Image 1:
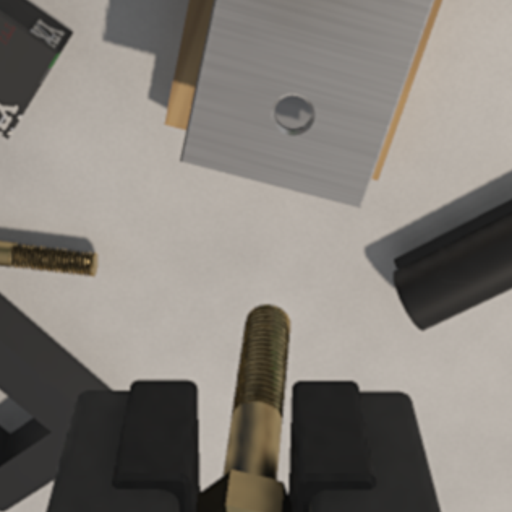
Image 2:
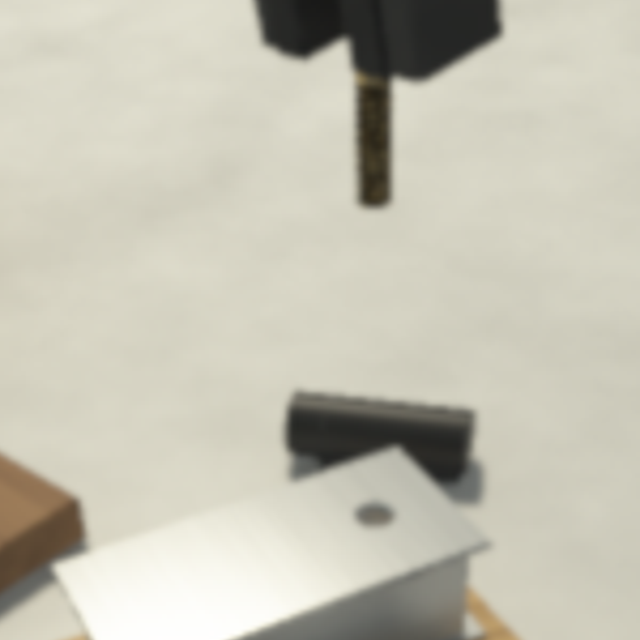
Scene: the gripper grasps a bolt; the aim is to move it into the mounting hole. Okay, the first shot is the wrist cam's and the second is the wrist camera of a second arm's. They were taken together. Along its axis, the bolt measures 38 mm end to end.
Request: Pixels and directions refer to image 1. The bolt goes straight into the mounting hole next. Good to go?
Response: Yes. It's lined up and straight, so push it straight in.
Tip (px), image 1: [268, 322]
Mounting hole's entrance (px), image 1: [292, 114]
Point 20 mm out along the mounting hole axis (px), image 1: [286, 167]
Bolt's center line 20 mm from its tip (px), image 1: [256, 426]
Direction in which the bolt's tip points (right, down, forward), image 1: [0.07, -0.62, 0.78]
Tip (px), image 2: [374, 201]
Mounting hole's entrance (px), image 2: [374, 514]
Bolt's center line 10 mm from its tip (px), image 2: [373, 139]
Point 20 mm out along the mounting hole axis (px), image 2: [374, 426]
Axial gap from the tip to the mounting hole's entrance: 62.3 mm
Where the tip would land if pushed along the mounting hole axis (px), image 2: [374, 514]
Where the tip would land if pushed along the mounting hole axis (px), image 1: [292, 114]
